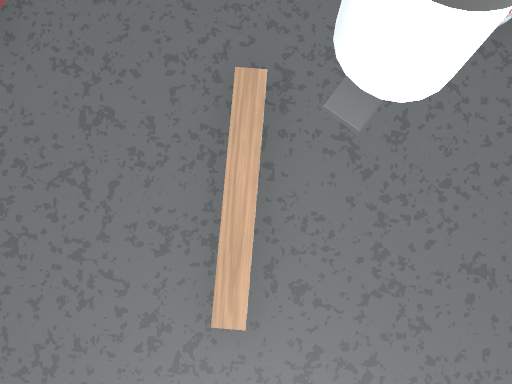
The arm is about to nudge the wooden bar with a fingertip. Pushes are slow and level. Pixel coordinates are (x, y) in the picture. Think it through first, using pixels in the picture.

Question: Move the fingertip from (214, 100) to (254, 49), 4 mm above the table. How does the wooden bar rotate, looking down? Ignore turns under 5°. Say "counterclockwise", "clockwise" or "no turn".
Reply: Center of mass: (240, 195)
Looking along the push, its line passes 63 mm left of the center of mass.
The fingertip meets that side 58° from head-on, so it slides along it, and the force ends up near the center of mass.
Answer: no turn
